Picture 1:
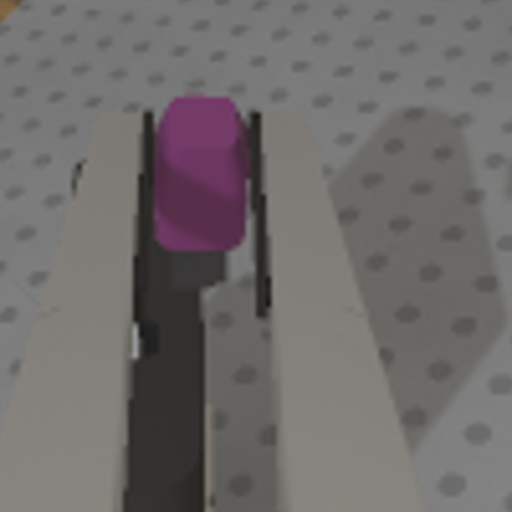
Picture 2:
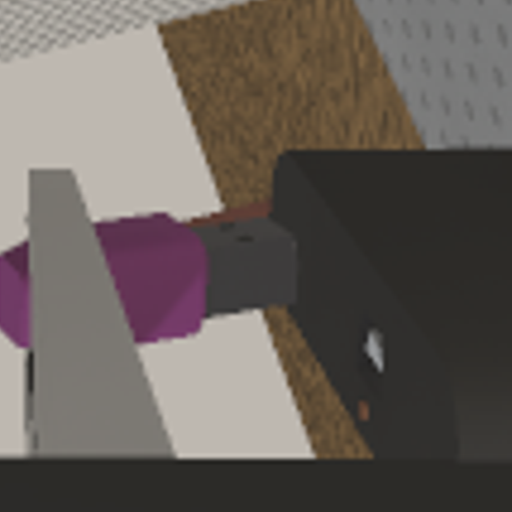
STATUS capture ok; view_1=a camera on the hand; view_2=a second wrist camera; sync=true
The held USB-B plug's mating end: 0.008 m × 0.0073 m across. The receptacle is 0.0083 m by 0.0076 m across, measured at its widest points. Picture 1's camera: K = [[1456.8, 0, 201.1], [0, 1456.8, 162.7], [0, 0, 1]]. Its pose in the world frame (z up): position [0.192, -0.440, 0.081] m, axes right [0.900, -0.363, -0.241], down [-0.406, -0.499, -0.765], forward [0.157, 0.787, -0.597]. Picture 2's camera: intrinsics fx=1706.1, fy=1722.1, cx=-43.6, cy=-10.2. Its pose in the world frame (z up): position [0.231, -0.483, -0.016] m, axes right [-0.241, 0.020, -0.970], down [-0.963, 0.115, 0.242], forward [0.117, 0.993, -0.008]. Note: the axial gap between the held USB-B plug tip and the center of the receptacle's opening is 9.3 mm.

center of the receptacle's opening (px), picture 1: [130, 338]
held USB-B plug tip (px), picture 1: [200, 263]
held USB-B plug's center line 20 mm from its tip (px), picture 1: [201, 181]
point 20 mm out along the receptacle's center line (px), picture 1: [125, 225]
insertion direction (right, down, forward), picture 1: [0.00, 0.79, 0.62]
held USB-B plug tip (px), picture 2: [279, 256]
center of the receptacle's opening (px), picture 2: [369, 354]
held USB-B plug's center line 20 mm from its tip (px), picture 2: [115, 283]
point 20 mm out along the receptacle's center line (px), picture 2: [186, 359]
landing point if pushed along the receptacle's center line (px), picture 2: [362, 255]
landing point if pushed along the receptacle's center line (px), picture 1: [200, 314]

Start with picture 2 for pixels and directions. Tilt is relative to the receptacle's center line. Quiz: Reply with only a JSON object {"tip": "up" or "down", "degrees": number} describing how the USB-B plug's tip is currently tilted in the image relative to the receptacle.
{"tip": "up", "degrees": 7}

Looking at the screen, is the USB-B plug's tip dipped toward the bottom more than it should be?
No

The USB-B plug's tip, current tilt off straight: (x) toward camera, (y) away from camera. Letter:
y

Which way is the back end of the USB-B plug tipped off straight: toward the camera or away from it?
The back end is tipped toward the camera.

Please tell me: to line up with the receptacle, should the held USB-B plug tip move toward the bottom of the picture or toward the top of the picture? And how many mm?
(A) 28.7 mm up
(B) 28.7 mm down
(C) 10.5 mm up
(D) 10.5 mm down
D

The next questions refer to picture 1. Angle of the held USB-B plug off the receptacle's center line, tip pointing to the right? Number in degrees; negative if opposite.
0

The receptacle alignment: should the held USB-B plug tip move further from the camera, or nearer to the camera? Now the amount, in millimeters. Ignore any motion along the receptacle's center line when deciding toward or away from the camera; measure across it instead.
nearer, 4.3 mm

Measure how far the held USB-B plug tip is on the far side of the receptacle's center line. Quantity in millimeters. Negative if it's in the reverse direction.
+4.3
